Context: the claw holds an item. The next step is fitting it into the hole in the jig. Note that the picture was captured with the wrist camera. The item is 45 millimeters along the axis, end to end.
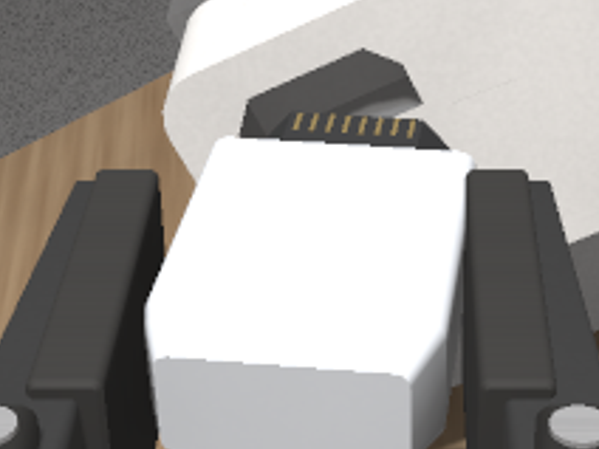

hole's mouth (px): (323, 106)
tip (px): (358, 149)
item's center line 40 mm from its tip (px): (292, 379)
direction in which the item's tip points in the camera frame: [0.13, -0.54, 0.83]
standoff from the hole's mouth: 8 mm
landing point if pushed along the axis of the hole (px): (360, 115)
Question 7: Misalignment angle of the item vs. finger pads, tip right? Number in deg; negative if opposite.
7
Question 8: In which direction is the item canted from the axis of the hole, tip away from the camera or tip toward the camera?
toward
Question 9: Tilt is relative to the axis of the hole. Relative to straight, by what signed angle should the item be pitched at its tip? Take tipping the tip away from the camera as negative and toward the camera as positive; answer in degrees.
-4°
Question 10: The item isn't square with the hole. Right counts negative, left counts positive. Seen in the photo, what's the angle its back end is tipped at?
7°
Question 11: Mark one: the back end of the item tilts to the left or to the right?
left
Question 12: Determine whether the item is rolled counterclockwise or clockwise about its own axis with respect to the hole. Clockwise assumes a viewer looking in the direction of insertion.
clockwise
